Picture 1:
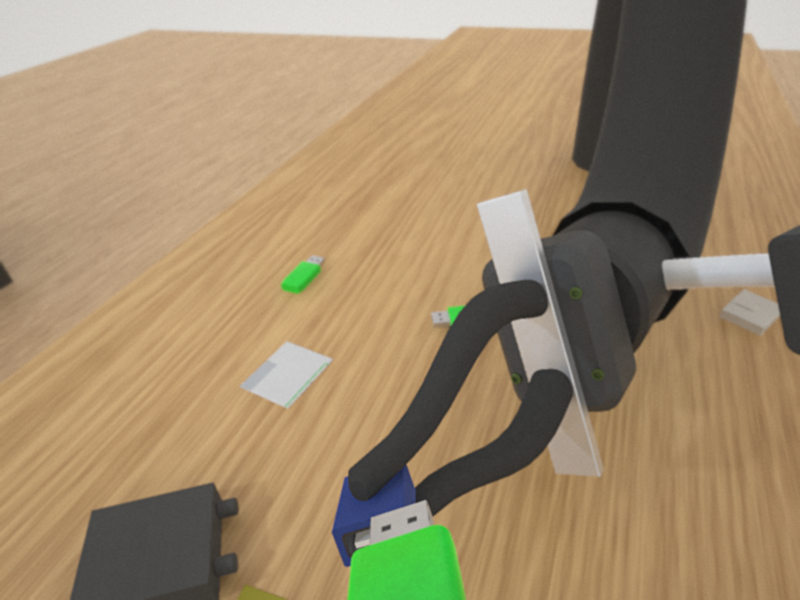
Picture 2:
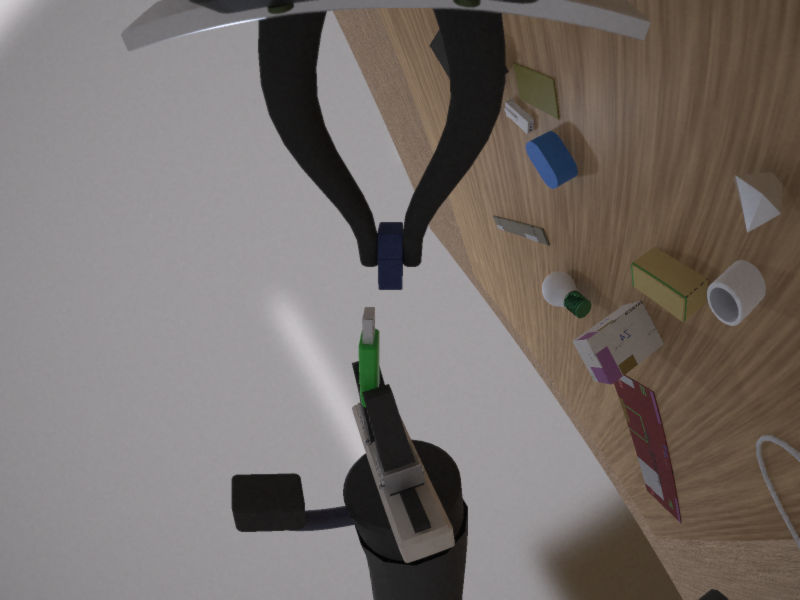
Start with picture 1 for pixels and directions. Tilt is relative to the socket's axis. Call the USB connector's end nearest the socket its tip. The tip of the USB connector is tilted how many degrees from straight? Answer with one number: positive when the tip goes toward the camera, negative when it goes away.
-2°
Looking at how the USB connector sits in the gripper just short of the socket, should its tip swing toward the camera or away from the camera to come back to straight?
Its tip should swing 2° toward the camera.
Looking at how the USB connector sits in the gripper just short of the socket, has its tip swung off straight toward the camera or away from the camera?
Its tip has swung 2° away from the camera.
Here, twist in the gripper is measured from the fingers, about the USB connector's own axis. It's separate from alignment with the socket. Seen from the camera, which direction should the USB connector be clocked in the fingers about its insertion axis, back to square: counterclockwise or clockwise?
clockwise
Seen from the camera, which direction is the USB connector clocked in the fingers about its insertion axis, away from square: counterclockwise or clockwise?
counterclockwise
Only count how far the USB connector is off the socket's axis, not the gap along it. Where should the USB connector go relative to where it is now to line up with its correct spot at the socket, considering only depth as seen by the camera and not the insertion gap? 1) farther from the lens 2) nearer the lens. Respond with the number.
1
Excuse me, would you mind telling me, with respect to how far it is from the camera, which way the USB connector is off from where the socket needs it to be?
Too near the camera
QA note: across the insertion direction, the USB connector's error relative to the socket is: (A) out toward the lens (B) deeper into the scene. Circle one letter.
A
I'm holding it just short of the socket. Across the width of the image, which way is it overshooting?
To the right.
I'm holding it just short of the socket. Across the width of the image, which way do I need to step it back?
To the left.
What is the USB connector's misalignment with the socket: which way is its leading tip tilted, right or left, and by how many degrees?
Left, 2 degrees
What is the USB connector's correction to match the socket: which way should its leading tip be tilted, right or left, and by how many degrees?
Right, 2 degrees
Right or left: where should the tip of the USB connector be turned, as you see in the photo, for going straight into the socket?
right
